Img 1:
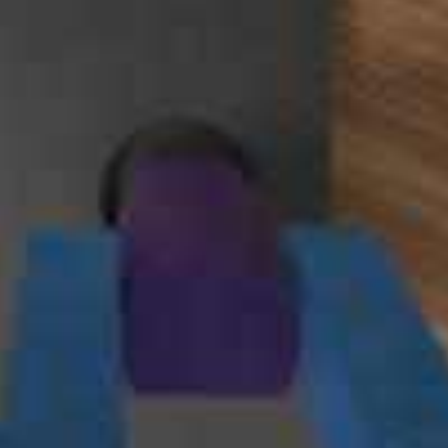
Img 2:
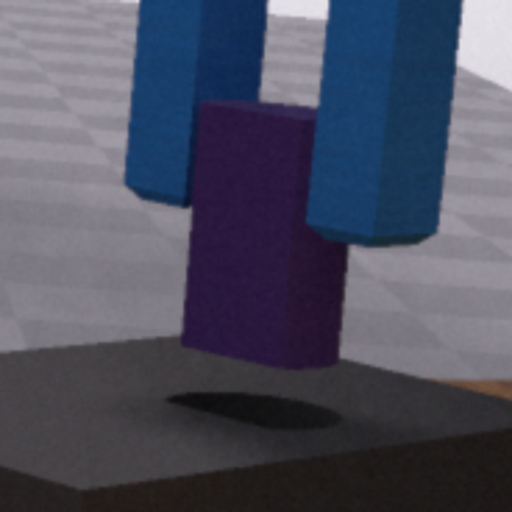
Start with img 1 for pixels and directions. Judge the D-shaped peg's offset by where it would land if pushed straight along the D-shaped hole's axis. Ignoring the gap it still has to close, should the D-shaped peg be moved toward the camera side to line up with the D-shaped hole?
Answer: Yes
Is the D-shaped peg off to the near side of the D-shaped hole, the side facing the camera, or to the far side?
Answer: far
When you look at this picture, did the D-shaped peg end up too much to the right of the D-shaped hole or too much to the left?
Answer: right
